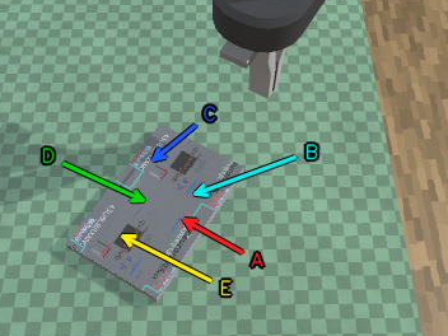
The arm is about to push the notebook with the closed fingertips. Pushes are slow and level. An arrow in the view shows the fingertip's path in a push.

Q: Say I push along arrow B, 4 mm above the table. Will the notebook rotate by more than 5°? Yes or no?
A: Yes
